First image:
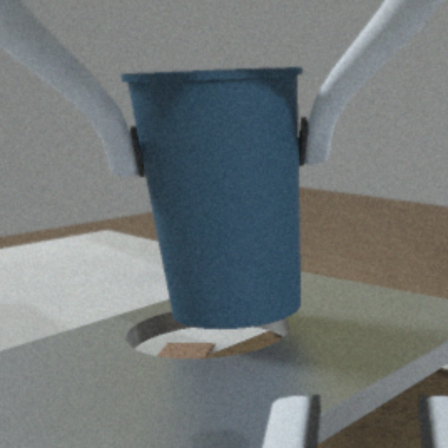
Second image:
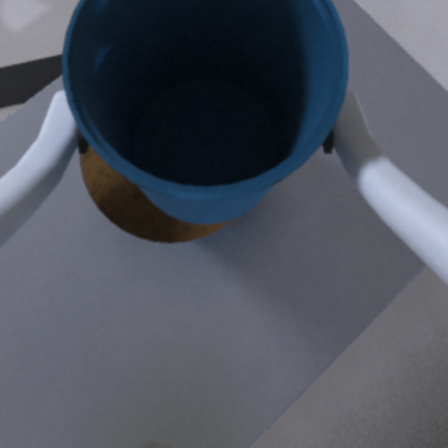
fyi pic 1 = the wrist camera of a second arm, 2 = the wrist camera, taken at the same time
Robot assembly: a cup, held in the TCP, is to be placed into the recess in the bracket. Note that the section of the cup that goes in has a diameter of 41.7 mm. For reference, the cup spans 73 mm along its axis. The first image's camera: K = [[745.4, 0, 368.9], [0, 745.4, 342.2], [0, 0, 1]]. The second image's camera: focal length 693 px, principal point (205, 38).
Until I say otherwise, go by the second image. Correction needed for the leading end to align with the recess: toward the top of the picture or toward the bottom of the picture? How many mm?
up, 1 mm
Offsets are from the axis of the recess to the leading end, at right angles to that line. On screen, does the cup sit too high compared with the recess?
No
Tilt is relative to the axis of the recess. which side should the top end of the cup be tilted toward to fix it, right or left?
right
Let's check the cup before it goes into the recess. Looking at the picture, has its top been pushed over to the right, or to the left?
Left
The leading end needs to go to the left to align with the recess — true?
yes
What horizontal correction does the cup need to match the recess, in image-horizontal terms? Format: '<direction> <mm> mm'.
left 10 mm
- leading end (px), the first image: (237, 307)
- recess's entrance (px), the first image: (209, 329)
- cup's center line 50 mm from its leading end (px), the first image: (221, 151)
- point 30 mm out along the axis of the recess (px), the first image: (202, 240)
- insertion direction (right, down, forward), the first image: [0.00, 0.94, 0.35]
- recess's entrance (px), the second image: (171, 148)
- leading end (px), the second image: (205, 147)
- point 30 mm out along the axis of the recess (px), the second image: (170, 120)
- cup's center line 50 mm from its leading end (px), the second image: (205, 93)
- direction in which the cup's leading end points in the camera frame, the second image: [0.00, 0.38, 0.93]
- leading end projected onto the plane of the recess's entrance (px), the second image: (204, 153)
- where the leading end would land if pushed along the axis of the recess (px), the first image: (239, 328)
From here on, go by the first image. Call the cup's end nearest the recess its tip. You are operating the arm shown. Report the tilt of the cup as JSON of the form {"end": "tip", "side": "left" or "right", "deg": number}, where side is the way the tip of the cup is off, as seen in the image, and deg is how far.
{"end": "tip", "side": "right", "deg": 2}
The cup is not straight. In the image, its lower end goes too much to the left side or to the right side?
right
